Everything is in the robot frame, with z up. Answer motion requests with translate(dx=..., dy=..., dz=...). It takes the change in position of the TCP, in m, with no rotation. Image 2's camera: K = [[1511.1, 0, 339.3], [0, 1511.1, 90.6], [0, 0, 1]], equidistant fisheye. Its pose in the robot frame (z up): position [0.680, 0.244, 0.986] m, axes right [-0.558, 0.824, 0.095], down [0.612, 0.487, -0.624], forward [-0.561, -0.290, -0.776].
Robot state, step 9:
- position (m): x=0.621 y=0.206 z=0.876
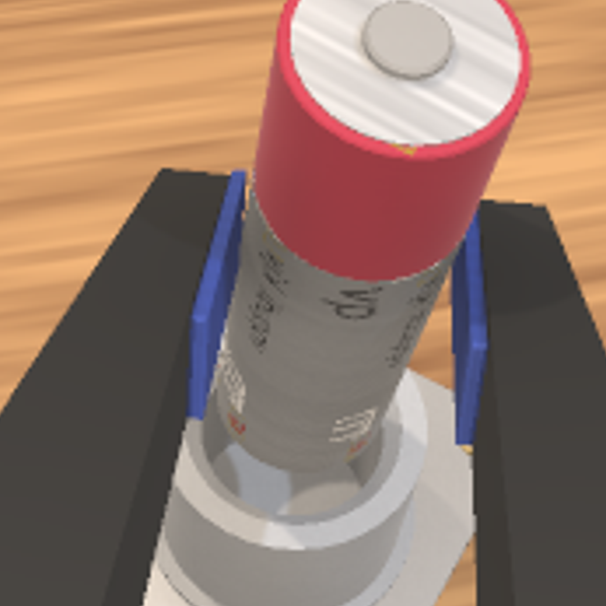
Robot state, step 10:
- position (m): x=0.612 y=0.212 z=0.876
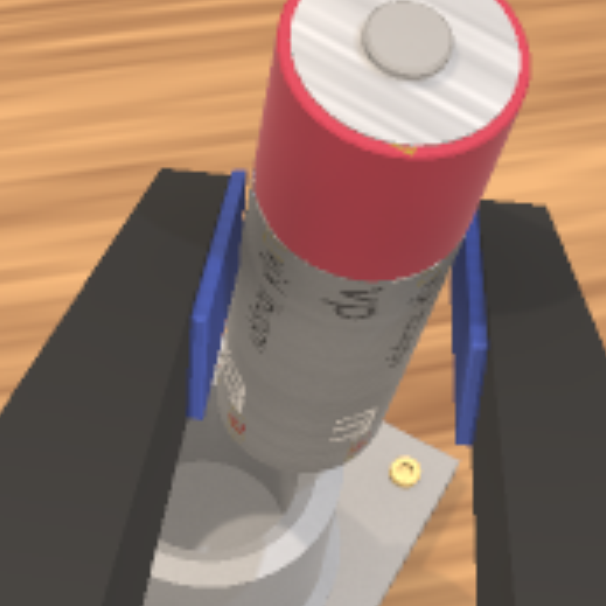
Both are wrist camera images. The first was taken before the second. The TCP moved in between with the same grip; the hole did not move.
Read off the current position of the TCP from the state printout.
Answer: x=0.612 y=0.212 z=0.876
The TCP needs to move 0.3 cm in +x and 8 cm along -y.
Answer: translate(dx=0.003, dy=-0.080, dz=0.000)
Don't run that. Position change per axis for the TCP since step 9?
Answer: x=-0.009 y=0.006 z=0.000
